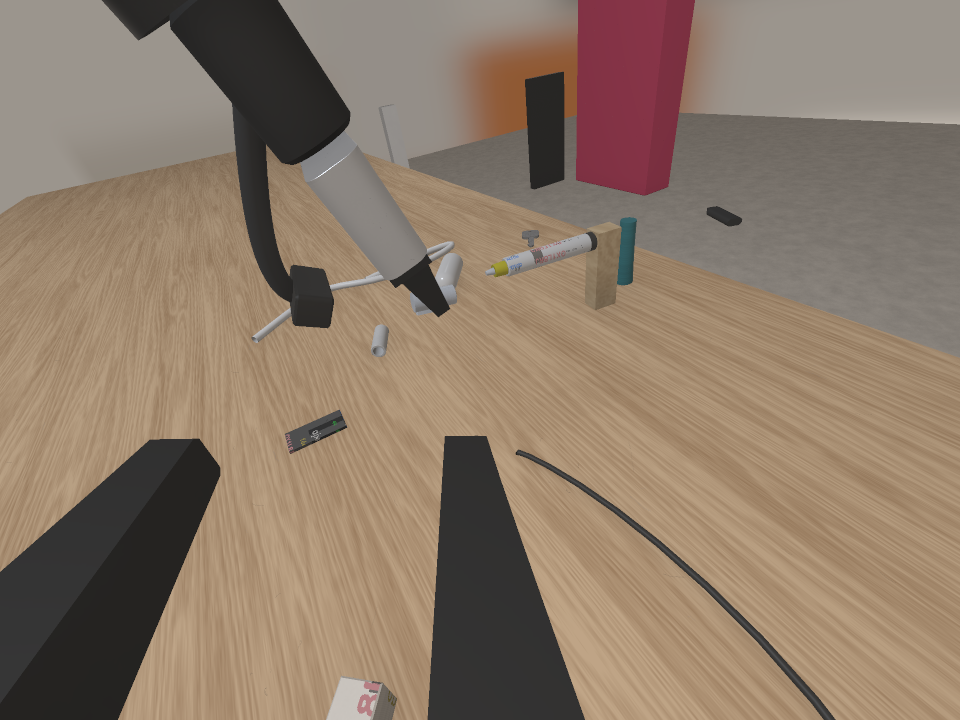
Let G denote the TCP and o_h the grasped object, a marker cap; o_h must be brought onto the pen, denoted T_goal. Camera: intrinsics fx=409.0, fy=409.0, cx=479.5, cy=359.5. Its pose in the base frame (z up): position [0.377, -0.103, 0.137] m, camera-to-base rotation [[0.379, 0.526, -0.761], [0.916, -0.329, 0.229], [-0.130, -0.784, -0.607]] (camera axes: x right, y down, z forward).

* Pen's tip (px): (486, 273)
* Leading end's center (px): (453, 294)
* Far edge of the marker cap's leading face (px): (451, 294)
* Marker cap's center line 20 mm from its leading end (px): (427, 299)
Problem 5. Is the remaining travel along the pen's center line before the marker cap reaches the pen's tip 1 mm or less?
No
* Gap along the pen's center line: 24 mm
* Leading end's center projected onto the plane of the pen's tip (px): (484, 284)
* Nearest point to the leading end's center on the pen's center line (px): (454, 283)
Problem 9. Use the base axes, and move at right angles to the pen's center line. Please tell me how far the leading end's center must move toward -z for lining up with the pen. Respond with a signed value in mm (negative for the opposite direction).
-12
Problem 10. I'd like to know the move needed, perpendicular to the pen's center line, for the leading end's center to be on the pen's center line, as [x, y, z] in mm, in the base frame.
[7.5, 0.0, 12.1]
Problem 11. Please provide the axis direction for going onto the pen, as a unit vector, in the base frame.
[0.00, 1.00, 0.00]
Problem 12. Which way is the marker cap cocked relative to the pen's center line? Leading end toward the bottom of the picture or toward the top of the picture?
Down
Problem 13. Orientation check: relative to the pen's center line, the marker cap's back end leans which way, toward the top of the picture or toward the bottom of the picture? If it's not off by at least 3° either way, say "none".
Up
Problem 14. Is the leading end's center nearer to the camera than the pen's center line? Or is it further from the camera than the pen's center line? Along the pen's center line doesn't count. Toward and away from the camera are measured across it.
Further
